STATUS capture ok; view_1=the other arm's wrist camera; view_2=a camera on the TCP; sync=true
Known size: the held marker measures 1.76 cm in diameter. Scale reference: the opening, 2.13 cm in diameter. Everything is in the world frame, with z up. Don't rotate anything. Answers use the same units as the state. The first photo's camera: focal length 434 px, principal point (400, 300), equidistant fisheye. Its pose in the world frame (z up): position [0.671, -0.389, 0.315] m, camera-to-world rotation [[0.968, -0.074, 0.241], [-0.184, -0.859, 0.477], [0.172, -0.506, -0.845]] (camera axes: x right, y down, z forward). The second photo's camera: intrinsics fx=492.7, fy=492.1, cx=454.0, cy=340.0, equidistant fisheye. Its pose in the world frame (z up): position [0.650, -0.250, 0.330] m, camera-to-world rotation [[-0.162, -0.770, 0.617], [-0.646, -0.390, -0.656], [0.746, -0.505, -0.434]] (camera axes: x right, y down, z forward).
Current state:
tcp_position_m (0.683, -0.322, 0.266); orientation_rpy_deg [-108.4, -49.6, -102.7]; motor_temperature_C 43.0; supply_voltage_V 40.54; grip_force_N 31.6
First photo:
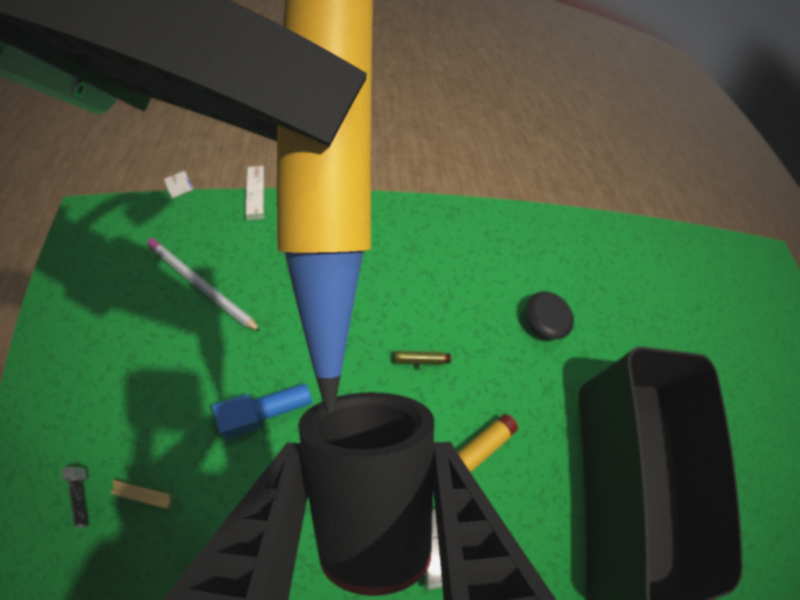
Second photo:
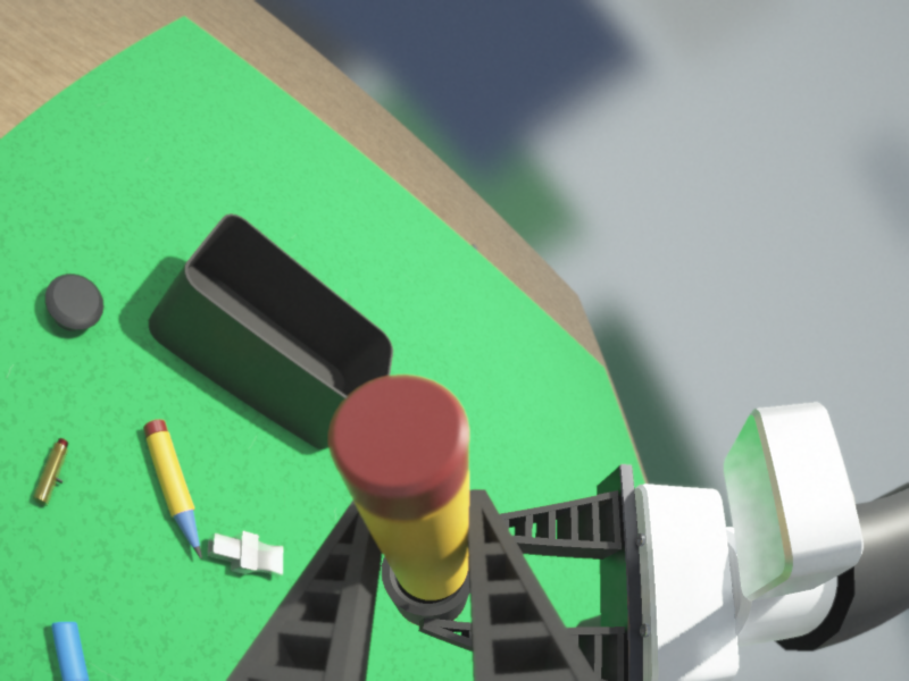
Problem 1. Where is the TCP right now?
(0.683, -0.322, 0.266)

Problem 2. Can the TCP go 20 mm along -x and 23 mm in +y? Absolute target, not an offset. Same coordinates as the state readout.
(0.663, -0.299, 0.266)
